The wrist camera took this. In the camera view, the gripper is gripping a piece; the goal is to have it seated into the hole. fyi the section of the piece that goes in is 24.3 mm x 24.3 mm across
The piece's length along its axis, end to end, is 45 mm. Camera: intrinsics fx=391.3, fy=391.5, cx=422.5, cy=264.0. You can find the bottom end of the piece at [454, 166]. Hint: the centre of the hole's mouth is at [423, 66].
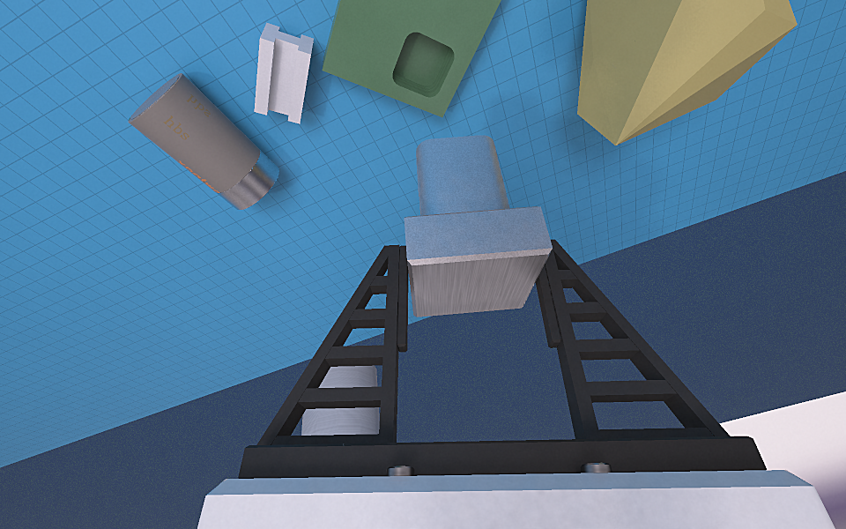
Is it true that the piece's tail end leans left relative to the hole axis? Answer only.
Yes
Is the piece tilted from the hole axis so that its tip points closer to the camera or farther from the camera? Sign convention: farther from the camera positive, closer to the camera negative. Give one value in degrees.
-11.9
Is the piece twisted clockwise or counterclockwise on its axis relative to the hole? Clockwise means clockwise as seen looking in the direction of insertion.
Counterclockwise
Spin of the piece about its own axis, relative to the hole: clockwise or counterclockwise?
Counterclockwise
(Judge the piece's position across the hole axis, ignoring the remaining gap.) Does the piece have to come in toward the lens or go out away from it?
out
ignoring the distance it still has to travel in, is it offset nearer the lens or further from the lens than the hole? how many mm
nearer the lens, 0.8 mm
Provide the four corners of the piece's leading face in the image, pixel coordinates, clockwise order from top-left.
[415, 140], [496, 133], [486, 187], [418, 193]
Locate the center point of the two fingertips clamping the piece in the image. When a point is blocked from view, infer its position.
[468, 247]
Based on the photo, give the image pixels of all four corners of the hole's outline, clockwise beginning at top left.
[409, 27], [458, 51], [435, 100], [389, 81]
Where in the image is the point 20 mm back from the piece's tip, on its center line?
[462, 215]
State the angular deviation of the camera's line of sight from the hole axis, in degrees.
21.4
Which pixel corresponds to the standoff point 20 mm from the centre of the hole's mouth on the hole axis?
[429, 84]
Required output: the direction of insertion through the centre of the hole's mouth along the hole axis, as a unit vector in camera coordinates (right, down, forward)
[-0.13, -0.72, 0.68]
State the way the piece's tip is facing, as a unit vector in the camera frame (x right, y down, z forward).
[-0.08, -0.87, 0.49]
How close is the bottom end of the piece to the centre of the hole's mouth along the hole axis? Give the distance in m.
0.0852 m
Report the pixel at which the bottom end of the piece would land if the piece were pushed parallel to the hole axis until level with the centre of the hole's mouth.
[420, 65]
